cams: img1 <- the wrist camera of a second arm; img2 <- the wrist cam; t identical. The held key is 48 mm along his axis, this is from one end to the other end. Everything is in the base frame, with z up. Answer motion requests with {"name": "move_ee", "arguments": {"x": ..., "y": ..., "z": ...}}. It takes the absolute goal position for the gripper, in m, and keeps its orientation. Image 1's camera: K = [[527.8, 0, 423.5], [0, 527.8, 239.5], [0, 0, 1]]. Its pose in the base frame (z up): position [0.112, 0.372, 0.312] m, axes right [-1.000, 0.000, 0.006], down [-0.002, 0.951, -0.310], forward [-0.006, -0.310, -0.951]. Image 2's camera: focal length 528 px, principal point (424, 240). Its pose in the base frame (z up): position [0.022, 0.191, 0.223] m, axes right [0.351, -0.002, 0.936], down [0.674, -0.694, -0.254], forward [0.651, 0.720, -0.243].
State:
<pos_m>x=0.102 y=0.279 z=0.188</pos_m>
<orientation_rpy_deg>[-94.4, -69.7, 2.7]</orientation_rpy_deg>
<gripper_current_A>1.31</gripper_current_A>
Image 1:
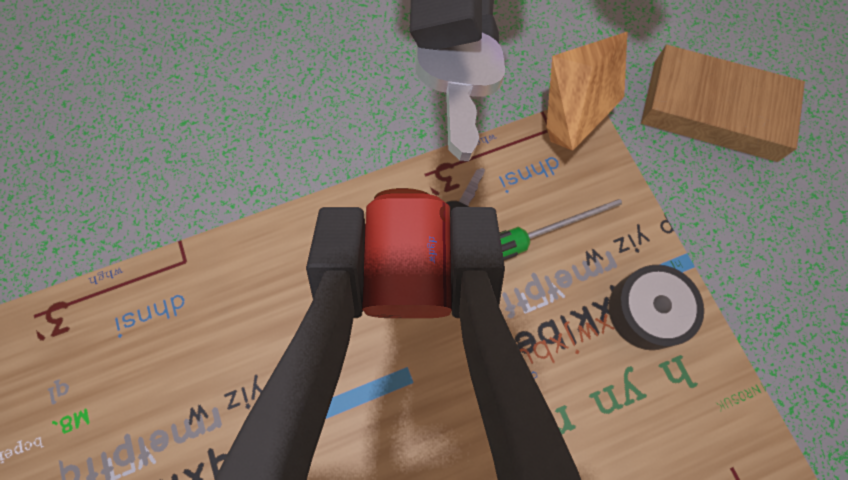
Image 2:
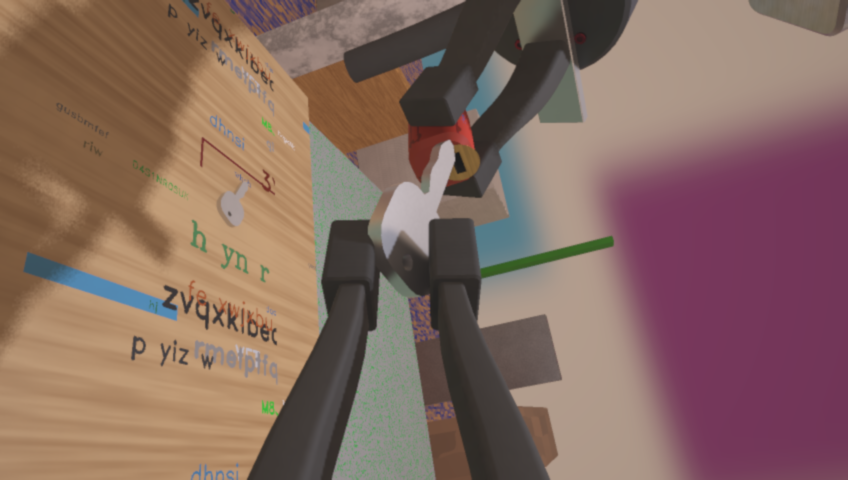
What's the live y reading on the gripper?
0.279

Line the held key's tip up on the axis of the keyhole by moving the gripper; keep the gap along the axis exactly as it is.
{"name": "move_ee", "arguments": {"x": 0.116, "y": 0.279, "z": 0.187}}

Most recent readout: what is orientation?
[-94.4, -69.7, 2.7]
